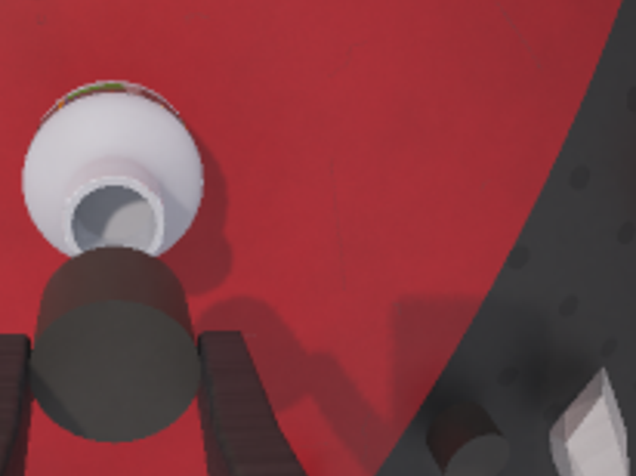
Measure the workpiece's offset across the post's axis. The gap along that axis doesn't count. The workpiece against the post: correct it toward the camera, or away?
toward the camera
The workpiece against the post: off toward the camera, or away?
away
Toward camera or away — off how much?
5.2 mm away from the camera.
